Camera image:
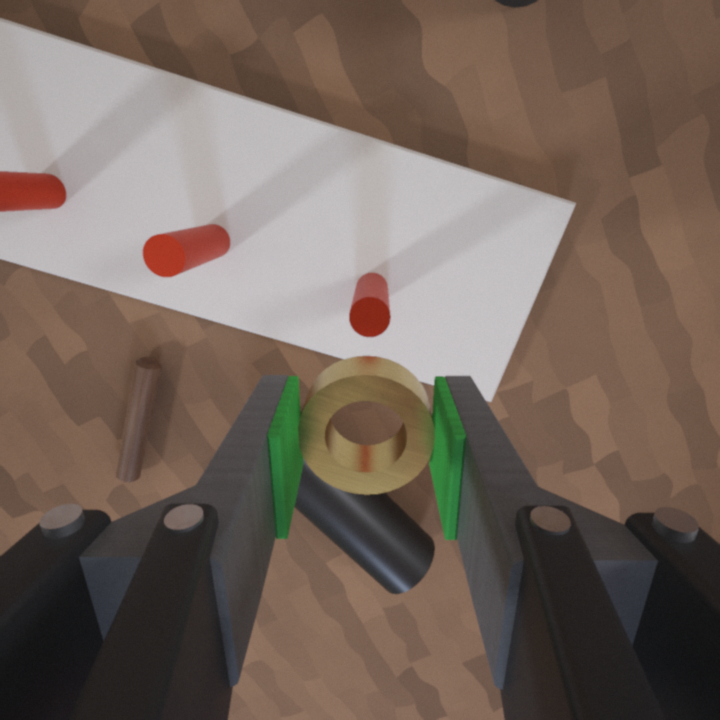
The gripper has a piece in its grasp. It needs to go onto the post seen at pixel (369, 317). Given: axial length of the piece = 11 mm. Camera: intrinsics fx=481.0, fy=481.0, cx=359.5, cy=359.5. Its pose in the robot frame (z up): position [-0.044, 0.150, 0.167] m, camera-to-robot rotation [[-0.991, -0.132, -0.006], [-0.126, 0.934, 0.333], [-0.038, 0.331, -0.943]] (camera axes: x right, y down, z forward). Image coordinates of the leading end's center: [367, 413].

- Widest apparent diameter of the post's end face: 42 px
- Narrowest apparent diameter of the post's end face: 41 px
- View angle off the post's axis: 14.3 degrees
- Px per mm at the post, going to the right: 3.9
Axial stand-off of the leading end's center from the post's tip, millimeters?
Can't tell exactly when looking along the axis: about 11 to 24 mm. A side view would settle it.
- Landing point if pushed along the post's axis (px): [368, 387]
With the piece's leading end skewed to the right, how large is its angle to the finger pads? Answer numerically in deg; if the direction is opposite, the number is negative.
1.5
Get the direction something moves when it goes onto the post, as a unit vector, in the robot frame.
[0.00, 0.00, -1.00]
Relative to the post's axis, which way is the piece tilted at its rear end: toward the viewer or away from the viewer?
Away
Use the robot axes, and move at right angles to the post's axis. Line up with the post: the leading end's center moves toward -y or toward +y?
-y
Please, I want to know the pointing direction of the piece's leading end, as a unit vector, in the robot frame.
[0.01, -0.04, -1.00]
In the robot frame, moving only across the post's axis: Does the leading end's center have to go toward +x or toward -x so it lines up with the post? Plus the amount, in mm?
2.3 mm +x
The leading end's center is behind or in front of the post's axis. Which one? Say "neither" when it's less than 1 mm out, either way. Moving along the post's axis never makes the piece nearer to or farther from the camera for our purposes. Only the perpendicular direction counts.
Behind
